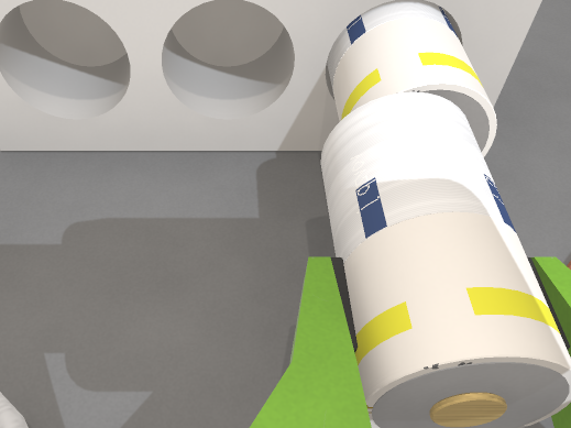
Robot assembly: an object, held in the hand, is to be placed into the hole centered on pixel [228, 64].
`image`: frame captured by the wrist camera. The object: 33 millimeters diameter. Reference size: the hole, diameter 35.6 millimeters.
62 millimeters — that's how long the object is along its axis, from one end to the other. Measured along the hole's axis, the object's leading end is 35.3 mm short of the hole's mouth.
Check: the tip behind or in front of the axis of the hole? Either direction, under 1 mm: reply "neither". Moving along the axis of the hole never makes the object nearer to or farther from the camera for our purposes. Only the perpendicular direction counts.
behind

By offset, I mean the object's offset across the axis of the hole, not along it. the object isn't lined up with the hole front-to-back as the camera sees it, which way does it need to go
forward, toward the camera

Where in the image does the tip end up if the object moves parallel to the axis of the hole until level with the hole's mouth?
x=367, y=66

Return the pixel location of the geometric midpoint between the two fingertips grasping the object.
x=425, y=265

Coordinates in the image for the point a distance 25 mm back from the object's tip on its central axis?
x=417, y=235

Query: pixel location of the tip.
x=393, y=152

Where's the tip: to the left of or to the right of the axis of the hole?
right

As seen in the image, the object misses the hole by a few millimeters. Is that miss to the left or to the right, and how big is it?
To the right, 36.3 mm

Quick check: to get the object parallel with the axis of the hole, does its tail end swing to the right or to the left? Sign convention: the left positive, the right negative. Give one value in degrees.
-0.2

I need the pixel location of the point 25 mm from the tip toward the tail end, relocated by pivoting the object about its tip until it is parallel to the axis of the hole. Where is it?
x=417, y=235

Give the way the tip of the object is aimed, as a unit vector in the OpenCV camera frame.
[0.00, -0.79, 0.62]

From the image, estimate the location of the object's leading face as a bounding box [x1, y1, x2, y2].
[320, 91, 469, 202]

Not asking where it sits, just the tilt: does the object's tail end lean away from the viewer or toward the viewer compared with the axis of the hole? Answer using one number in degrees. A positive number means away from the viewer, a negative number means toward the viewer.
0.6

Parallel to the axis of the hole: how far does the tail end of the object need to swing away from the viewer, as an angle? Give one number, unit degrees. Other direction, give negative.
-0.6

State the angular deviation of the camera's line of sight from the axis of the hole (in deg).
31.8
